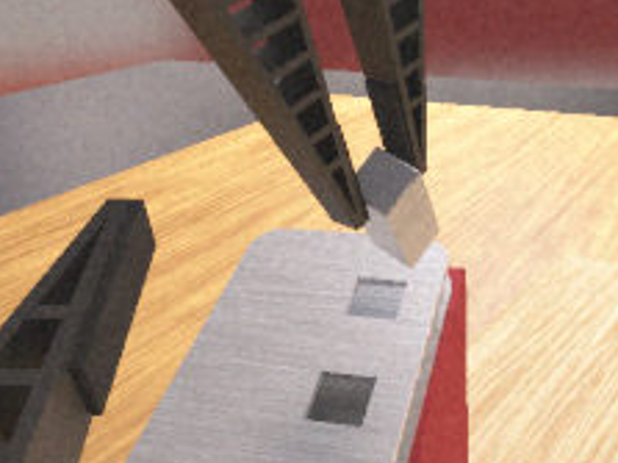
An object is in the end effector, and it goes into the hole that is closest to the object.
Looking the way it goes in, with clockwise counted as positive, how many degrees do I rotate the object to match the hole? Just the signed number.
-28

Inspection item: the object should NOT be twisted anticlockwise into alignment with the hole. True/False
False

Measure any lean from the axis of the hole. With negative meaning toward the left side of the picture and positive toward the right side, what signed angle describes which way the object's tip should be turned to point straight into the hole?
-7°

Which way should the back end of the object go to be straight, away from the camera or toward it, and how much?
Away from the camera, 27 degrees.

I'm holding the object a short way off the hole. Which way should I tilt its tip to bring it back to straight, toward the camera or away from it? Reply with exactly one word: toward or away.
toward

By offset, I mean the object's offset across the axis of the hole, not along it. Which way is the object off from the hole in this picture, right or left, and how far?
Right, 14.4 mm

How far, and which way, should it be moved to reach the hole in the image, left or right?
14.4 mm left
